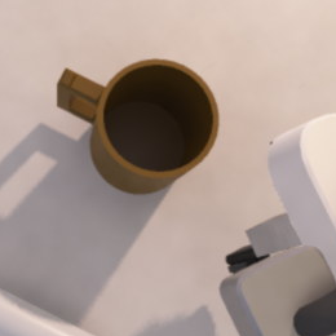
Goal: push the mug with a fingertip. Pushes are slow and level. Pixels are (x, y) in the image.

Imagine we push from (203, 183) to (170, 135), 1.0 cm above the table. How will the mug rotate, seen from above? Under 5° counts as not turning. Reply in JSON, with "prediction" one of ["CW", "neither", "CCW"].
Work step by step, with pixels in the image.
In the image, it goes mostly up.
The center of mass is at (137, 130). Projected to the push's height, it's at (132, 138).
The push's line passes right of the center of mass.
Pushing up, right of the center of mass, turns it counterclockwise.
Answer: {"prediction": "CCW"}
